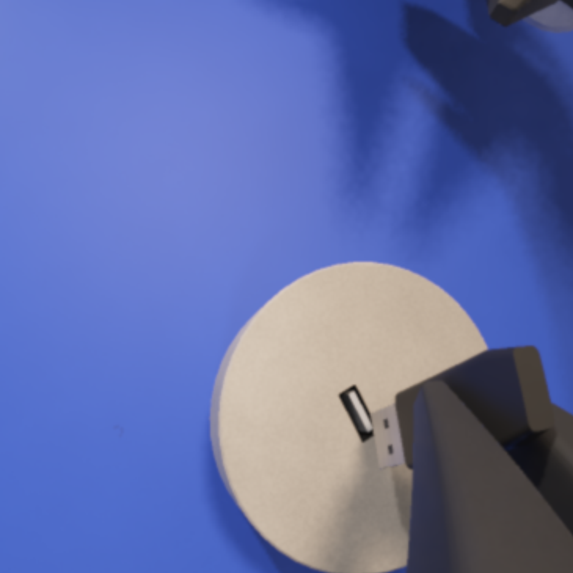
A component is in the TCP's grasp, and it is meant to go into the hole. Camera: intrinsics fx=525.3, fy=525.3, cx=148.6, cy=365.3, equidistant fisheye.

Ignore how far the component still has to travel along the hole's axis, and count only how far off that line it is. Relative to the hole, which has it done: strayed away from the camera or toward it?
away

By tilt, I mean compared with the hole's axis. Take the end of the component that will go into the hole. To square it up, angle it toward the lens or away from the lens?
Away from the lens

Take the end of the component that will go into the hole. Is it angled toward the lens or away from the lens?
Toward the lens

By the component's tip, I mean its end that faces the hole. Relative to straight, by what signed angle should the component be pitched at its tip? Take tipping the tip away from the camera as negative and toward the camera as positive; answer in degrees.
-6°

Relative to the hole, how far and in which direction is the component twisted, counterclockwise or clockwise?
It's twisted 24° clockwise.

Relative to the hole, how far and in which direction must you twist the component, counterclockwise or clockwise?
Twist it 24° counterclockwise.

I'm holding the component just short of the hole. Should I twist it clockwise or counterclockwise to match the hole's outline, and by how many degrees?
Counterclockwise, 24 degrees.

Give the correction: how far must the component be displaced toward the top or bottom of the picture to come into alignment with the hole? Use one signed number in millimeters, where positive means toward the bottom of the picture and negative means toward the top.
-5.1 mm

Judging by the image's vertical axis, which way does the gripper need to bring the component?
Up

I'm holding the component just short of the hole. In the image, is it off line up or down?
down

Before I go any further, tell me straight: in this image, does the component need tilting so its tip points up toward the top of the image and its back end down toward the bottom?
Yes
